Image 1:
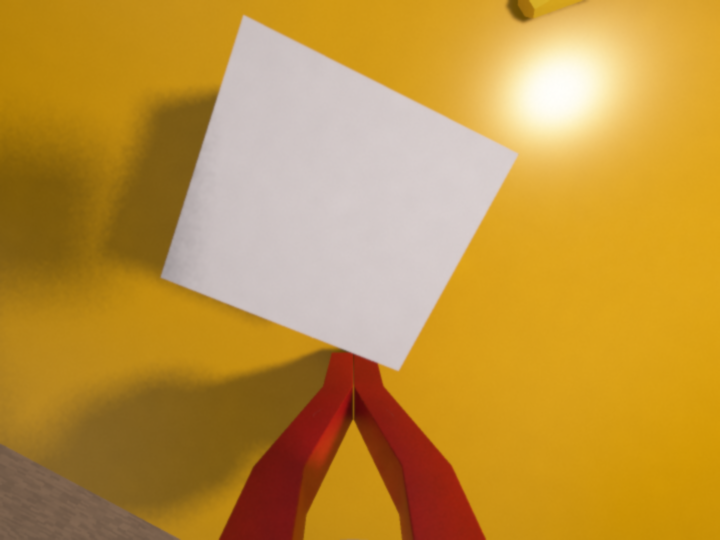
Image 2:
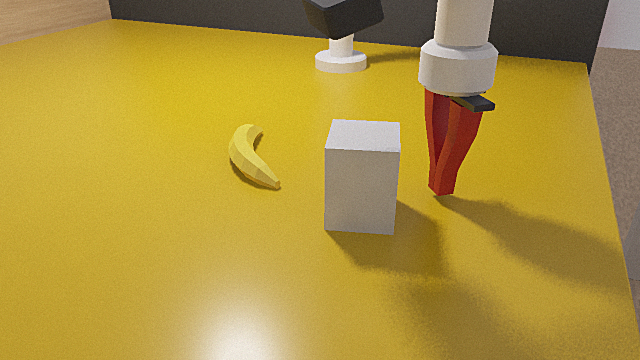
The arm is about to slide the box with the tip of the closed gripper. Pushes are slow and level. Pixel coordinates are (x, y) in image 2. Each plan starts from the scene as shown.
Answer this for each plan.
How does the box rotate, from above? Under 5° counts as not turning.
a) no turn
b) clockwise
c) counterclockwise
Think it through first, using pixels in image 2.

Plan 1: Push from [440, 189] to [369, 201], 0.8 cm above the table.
Center of mass: [362, 175]
Looking along the push, its line passes 0.5 cm right of the center of mass.
Pushing on the right turns it counterclockwise.
Answer: c

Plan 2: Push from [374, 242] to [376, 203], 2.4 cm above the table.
Center of mass: [362, 175]
Looking along the push, its line passes 1.4 cm right of the center of mass.
Pushing on the right turns it counterclockwise.
Answer: c

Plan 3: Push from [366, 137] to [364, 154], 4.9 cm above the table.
Center of mass: [362, 175]
The line of the push goes through the center of mass.
That leaves almost no lever to turn it.
Answer: a
